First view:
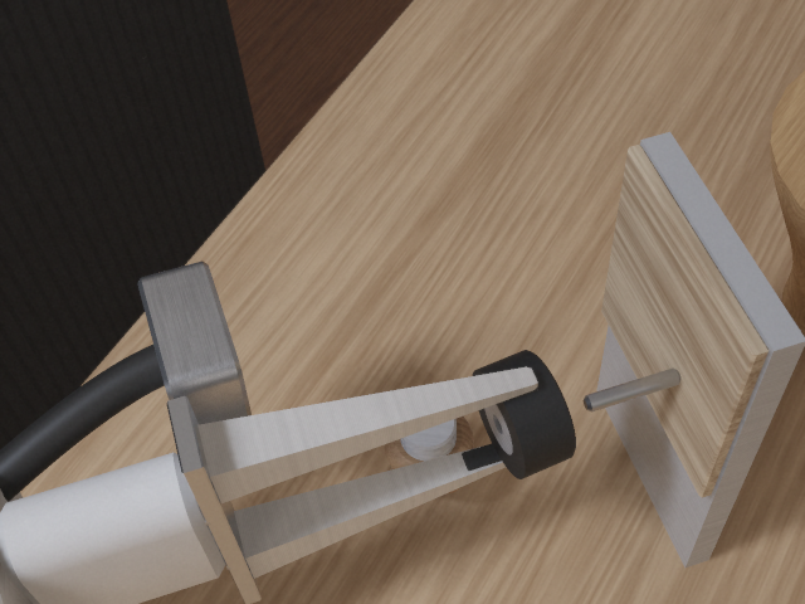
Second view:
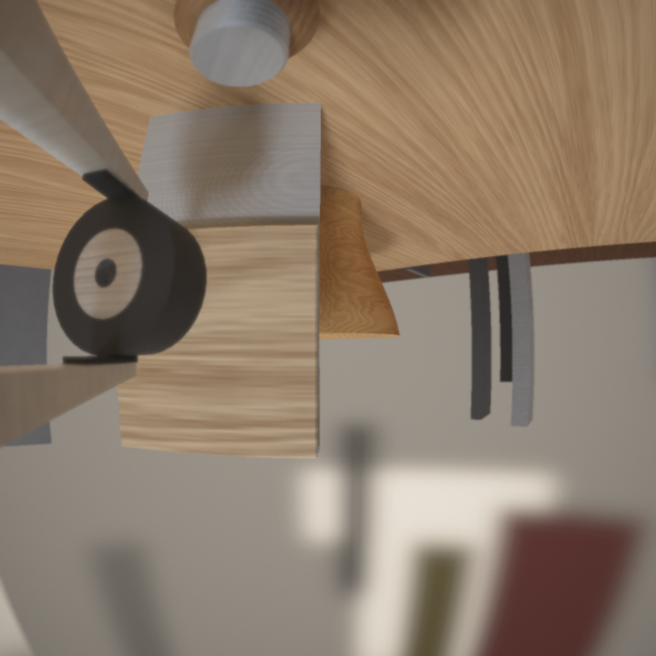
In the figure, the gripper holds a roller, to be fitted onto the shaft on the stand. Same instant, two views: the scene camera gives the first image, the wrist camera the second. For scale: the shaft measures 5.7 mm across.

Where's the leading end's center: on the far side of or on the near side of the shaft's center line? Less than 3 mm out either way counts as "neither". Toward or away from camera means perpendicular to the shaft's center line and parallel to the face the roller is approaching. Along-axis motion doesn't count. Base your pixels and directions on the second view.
Near side

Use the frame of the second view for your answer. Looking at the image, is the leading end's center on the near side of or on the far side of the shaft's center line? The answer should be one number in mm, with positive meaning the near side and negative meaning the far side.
5

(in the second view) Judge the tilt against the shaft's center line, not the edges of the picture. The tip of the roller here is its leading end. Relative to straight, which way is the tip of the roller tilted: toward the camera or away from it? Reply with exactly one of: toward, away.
toward

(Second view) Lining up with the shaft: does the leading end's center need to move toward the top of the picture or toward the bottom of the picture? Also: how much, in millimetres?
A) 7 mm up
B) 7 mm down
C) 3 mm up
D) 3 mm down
B
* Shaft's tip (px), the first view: (585,404)
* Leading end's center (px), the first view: (548,403)
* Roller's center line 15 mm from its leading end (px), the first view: (507,420)
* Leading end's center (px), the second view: (146,285)
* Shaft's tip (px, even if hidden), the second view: (138,309)
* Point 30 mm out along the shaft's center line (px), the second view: (80,295)
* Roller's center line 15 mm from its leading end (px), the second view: (113,275)
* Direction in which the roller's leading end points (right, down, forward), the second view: [0.07, 0.05, 1.00]
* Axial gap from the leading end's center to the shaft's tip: 9 mm
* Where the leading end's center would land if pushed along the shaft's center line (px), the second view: (160,290)
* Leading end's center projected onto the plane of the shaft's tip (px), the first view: (575,394)

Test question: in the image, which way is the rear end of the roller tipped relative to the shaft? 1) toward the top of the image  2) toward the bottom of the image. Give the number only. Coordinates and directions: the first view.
2

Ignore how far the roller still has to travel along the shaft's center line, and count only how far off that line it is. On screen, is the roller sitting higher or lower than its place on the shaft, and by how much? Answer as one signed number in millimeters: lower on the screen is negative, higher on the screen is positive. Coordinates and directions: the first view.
+4 mm

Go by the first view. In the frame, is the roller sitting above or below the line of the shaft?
Above
